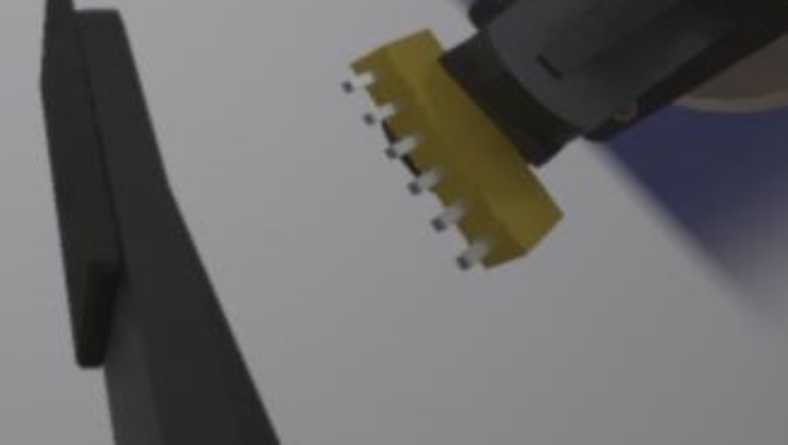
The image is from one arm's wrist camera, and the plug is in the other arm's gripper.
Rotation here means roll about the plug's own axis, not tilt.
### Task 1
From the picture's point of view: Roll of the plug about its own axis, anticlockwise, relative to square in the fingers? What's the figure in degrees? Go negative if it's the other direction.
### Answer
-8

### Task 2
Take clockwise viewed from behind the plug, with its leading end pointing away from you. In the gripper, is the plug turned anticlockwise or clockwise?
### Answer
Anticlockwise

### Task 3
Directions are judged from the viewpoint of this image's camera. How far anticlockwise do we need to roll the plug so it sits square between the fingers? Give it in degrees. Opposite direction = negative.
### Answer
8

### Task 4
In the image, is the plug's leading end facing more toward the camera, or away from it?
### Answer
Toward
